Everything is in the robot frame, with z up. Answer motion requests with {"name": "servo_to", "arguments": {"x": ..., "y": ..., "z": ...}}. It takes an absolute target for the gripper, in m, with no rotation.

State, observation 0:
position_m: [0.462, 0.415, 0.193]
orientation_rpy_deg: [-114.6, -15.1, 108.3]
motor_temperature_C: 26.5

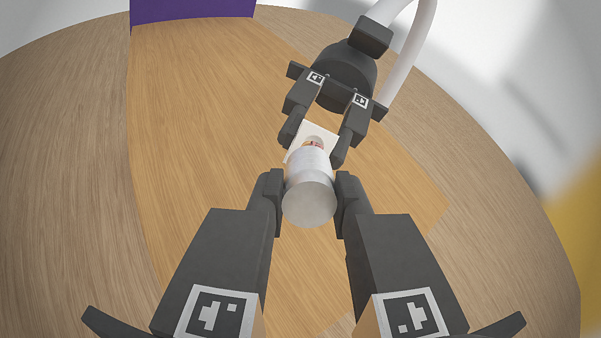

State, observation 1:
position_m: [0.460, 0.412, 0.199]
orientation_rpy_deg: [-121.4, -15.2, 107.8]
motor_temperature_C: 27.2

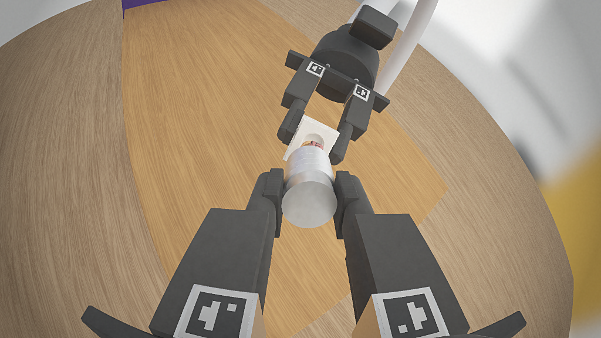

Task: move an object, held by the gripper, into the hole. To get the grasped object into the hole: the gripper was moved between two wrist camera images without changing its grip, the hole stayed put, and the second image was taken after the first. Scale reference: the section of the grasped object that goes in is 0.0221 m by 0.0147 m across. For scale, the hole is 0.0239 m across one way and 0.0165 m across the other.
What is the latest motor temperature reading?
27.2 C
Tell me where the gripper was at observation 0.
[0.462, 0.415, 0.193]
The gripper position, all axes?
[0.460, 0.412, 0.199]
